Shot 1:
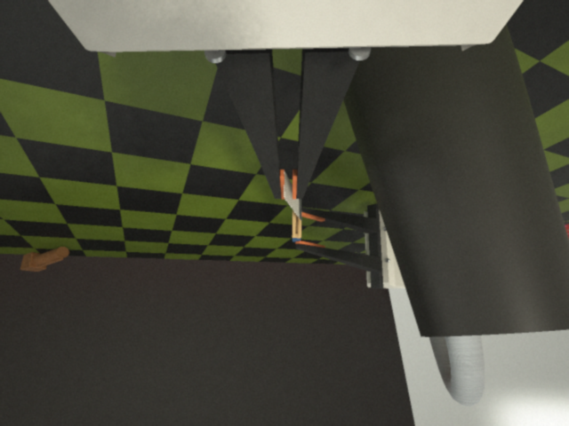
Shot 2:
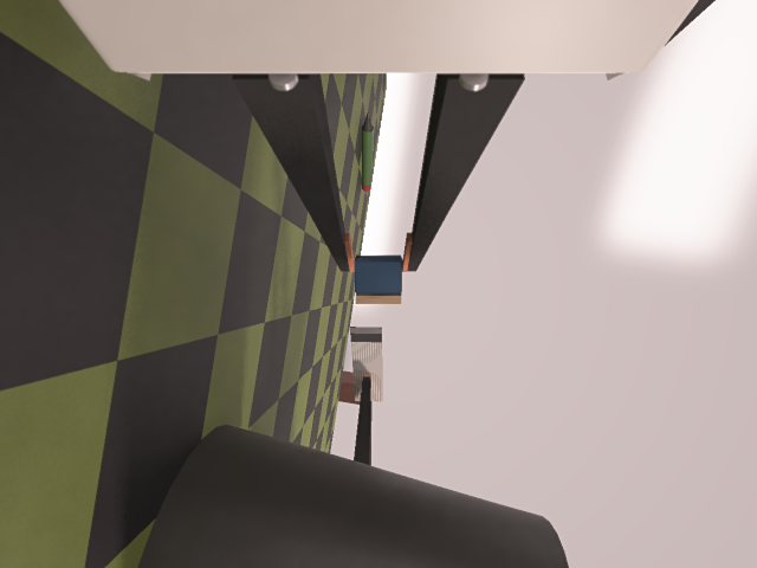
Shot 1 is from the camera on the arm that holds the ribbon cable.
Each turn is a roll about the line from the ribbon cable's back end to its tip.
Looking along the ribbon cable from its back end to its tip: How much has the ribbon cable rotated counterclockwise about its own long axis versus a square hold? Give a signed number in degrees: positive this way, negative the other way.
0.8
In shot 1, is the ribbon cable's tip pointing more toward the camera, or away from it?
away
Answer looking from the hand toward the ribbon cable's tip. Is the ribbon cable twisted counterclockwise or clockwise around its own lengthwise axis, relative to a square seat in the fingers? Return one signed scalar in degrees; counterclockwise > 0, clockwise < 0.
0.8
